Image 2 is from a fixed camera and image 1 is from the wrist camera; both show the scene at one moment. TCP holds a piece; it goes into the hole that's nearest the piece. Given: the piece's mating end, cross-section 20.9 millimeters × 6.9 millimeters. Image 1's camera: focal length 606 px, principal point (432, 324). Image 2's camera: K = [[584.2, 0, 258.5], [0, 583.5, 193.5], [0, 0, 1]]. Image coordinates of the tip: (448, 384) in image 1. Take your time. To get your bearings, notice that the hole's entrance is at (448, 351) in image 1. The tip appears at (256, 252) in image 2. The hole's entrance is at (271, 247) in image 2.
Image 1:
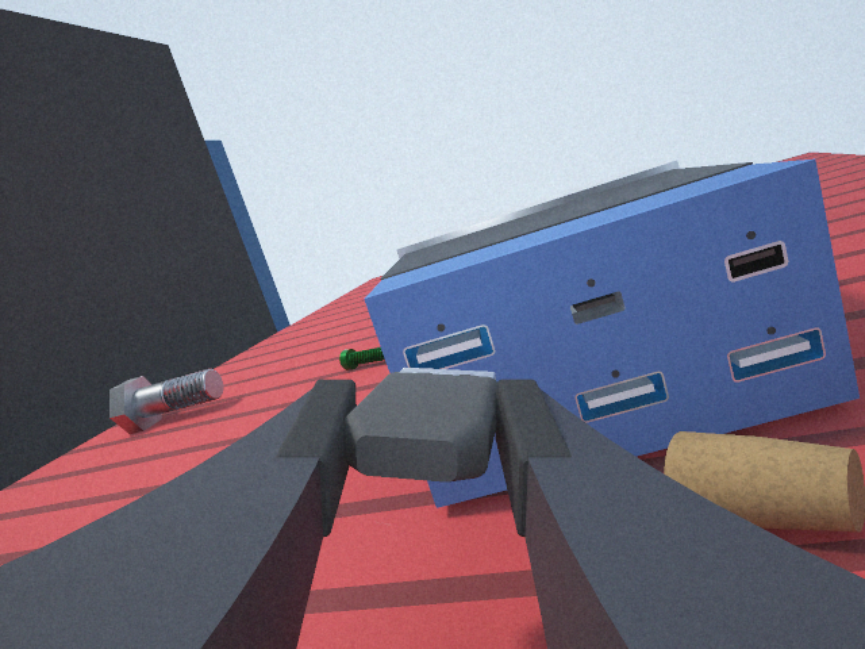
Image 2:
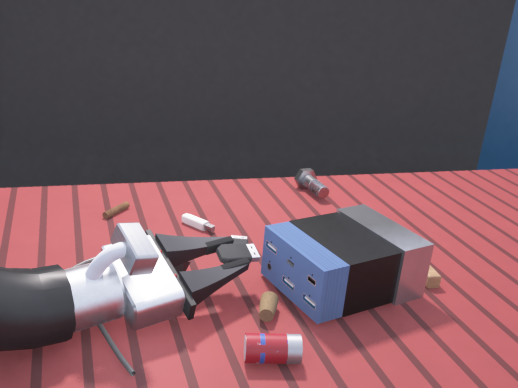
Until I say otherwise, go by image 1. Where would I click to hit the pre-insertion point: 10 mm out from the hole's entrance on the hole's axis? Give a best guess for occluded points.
(447, 362)

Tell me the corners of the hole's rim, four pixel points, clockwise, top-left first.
(404, 349), (485, 325), (493, 353), (413, 376)

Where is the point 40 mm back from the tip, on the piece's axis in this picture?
(411, 450)

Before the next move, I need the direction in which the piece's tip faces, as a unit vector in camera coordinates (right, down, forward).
[0.17, -0.16, 0.97]

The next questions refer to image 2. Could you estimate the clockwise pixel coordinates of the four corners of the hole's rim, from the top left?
(266, 240), (276, 248), (276, 254), (265, 246)

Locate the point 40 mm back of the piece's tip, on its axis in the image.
(221, 254)

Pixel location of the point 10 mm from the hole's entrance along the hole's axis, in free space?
(263, 249)

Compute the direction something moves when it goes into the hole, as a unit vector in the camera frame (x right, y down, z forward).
[0.86, -0.13, 0.50]

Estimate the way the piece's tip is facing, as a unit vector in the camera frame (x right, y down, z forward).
[0.89, -0.01, 0.46]

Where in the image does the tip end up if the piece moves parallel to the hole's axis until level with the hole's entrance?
(270, 249)

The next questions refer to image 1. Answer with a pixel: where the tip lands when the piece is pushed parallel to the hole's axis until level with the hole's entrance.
(451, 361)

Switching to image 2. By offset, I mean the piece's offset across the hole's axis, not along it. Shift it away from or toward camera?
Toward

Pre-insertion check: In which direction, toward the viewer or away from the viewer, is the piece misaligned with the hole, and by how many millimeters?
Away from the viewer, 1 mm

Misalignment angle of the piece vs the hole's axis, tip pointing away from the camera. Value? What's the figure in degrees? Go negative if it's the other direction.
-2

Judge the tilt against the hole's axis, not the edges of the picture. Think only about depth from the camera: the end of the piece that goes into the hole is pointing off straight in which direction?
Toward the camera

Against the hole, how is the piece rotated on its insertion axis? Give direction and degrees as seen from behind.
Clockwise 18°

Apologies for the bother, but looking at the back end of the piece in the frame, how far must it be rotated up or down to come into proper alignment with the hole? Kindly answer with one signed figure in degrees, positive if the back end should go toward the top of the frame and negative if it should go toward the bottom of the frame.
-7°

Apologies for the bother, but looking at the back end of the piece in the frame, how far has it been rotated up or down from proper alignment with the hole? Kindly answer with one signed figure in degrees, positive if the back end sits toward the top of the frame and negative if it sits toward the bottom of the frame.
+7°

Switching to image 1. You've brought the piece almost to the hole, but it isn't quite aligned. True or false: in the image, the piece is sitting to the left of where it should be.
False

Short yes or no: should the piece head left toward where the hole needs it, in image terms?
Yes

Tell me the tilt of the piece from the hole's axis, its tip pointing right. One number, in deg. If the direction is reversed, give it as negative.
7

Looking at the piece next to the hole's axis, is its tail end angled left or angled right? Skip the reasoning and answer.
Left
